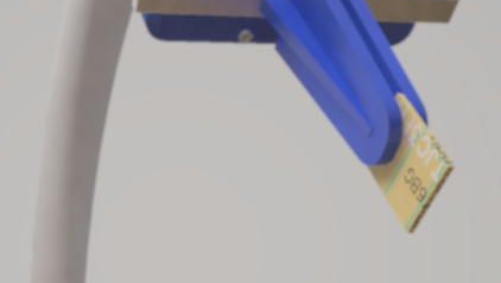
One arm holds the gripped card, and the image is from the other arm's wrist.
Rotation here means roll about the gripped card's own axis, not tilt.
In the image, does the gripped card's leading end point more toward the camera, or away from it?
toward
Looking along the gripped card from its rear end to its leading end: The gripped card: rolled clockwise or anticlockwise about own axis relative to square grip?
anticlockwise
